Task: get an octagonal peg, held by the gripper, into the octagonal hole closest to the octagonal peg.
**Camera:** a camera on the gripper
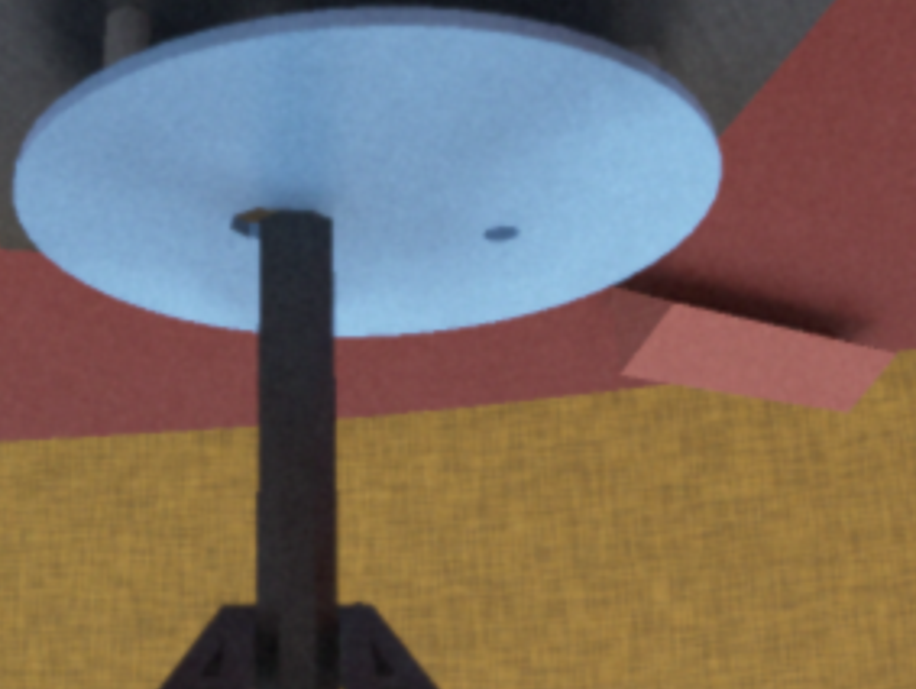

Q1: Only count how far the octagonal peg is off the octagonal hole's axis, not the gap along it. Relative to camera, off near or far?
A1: Near

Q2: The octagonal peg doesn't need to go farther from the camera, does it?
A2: Yes, it does.

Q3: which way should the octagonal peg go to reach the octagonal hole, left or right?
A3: left

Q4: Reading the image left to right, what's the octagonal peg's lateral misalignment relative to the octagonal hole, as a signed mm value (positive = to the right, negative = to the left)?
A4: +3.4 mm
